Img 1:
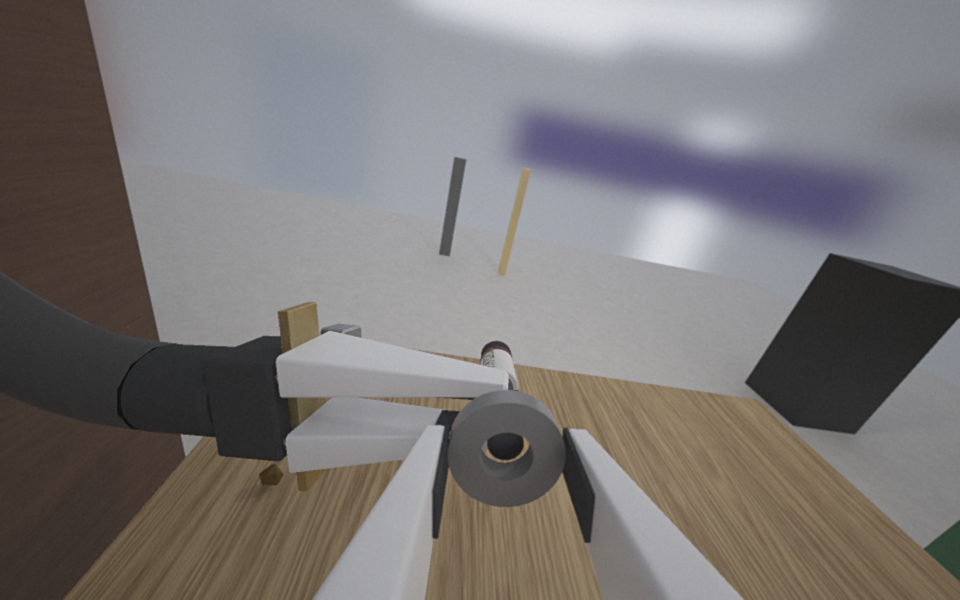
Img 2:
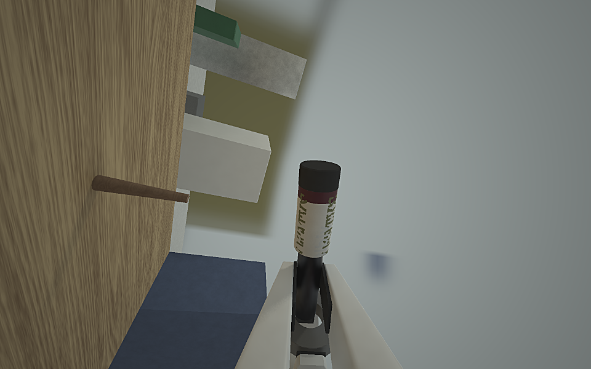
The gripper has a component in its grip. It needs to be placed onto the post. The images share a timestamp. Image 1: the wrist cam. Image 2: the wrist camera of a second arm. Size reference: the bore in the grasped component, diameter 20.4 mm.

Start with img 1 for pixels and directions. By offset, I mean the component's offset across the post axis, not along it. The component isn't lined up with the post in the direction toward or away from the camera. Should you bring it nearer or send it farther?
Farther
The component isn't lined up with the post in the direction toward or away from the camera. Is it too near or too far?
Too near
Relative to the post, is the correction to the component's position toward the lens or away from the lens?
Away from the lens
